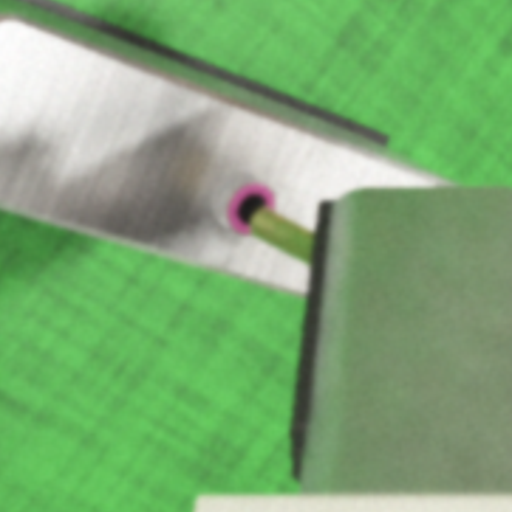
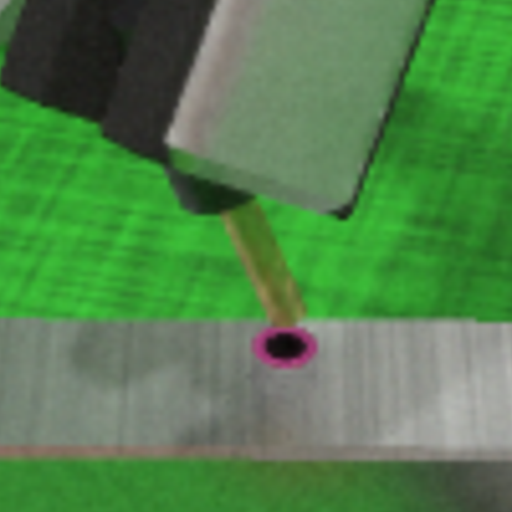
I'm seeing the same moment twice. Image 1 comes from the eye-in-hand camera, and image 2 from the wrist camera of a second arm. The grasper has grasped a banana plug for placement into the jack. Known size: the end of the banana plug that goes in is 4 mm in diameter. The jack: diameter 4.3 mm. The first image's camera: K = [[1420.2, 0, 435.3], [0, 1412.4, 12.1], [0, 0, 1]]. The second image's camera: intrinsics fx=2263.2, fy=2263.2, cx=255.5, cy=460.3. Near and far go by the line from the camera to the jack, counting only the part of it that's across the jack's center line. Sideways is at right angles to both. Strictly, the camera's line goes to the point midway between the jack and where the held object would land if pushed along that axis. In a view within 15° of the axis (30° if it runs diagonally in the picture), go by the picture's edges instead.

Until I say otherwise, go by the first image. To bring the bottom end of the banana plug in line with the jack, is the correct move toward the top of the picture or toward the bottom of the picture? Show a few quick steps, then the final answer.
Tip at (258, 220), jack at (252, 208)
Gap along the axis ≈ 3.1 mm
Pushed straight in, it lands at (246, 213)
Its miss has a component of 6.6 px toward the bottom of the picture
Scale that way ≈ 8.28 px/mm
Offset = 6.6 / 8.28 = 0.8 mm
Answer: up
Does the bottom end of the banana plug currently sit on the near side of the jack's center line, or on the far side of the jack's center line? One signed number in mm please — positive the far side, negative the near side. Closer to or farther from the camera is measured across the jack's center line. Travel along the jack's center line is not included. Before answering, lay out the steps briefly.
The first image: tip at (258, 220), jack at (252, 208)
The second image: tip at (290, 318), jack at (285, 346)
Let g be the gap along the axis, d the offset away from the first image's camera, and s the offset downward in the first image
s ≈ 0.8 mm
In the first image it looks 1.4 mm out along the axis: 0.55 g + 0.84 d = 1.4
In the second image it looks 2.8 mm out along the axis: 0.76 g + 0.12 d + 0.64 s = 2.8
Solving: g = 3.1 mm, d = -0.3 mm
Answer: -0.3
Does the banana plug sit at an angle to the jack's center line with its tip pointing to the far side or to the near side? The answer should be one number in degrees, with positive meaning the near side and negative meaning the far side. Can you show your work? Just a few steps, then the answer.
If it were straight, the banana plug would be seen about 34° from end-on
It's seen about 54° from end-on
Its back end leans 54 - 34 = 20° to the far side, so its tip points to the near side
Answer: 20
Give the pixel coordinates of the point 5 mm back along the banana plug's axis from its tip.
(288, 236)
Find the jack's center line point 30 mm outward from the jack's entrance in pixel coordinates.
(383, 292)
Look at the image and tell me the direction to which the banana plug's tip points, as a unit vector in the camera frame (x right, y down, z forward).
[-0.79, -0.30, 0.54]
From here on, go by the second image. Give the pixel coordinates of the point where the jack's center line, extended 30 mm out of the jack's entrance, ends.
(289, 96)
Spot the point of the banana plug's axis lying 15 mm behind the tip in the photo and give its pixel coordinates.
(237, 205)
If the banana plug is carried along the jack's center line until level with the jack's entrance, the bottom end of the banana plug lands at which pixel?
(289, 342)
